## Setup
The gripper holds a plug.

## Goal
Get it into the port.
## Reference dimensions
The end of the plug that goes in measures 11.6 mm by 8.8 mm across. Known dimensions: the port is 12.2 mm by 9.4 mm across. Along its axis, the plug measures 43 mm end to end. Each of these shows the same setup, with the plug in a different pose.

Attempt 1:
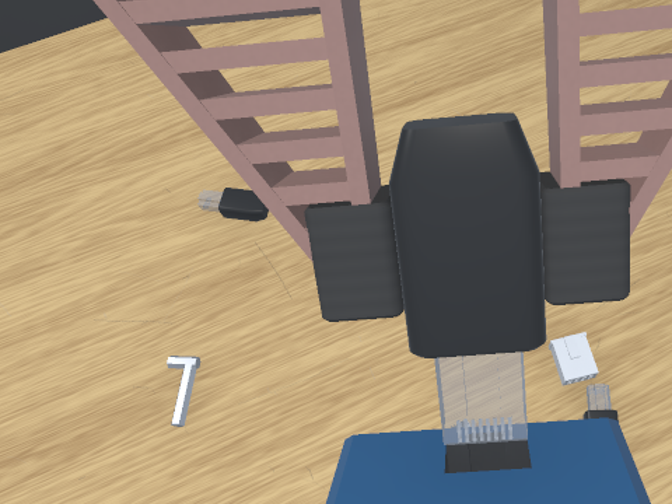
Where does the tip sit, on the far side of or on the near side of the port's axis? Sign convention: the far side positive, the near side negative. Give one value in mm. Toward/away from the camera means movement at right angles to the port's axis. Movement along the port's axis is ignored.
0

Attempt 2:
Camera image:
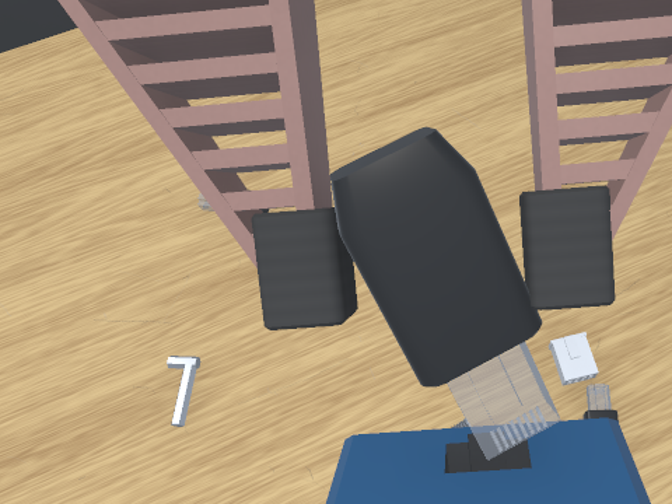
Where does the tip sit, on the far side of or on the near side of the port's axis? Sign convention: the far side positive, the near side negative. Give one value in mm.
0

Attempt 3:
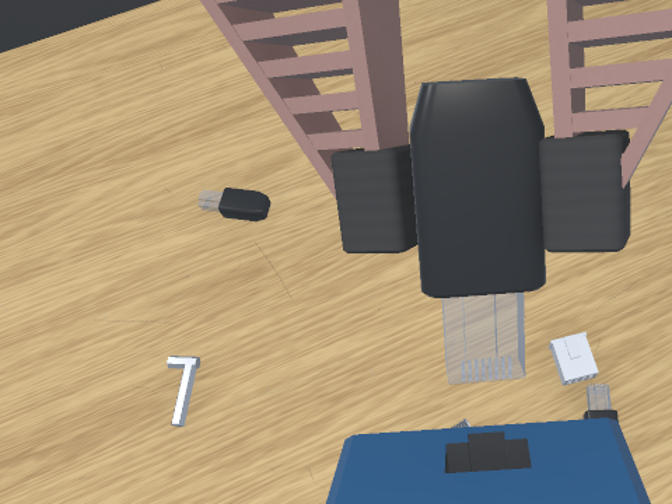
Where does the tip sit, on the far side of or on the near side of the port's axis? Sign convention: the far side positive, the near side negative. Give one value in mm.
+10

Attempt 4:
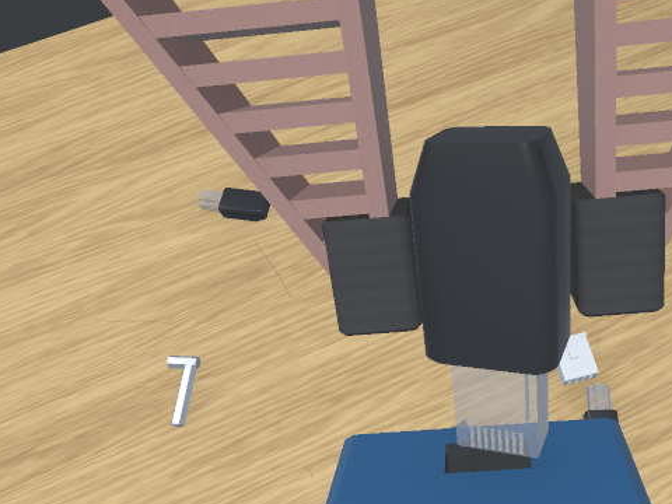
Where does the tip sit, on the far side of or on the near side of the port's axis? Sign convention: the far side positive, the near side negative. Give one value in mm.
0

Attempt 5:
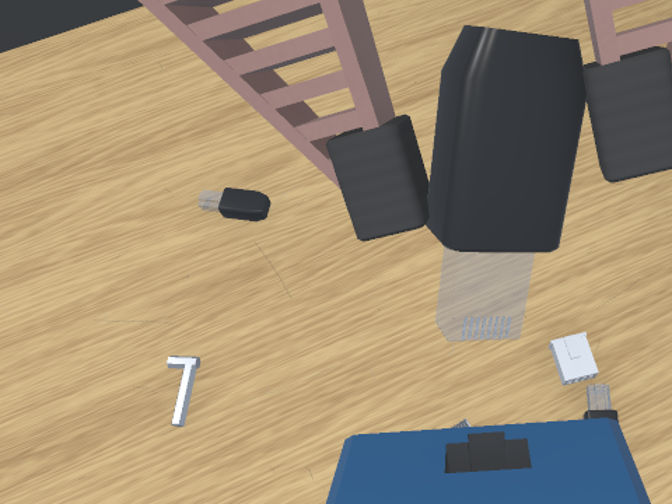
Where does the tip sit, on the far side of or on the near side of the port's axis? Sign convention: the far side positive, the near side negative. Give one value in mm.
+12

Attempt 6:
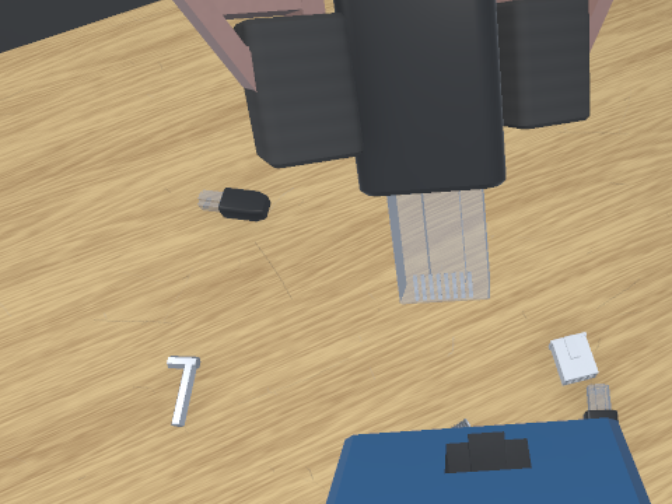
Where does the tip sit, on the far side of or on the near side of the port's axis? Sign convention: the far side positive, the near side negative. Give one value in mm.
+2

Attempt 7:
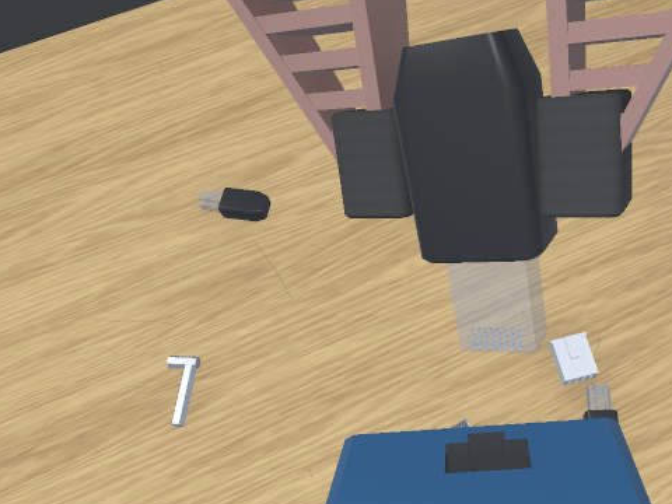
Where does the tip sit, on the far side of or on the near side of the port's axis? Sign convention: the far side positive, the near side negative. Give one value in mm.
+9
